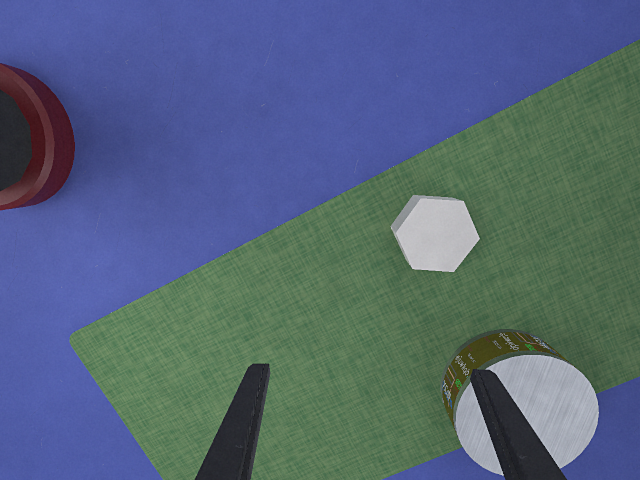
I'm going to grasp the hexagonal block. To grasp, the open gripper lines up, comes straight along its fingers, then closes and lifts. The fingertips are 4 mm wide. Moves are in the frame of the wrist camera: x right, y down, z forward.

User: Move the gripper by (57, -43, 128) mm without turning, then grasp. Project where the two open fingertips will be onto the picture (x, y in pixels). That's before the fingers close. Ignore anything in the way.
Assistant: (387, 229) and (480, 230)

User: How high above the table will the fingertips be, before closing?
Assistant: 10 mm

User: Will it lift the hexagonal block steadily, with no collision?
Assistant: Yes.

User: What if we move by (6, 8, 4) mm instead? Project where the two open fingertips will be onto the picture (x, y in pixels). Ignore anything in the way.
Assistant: (293, 392) and (488, 398)

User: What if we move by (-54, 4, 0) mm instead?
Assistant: (81, 381) and (277, 387)
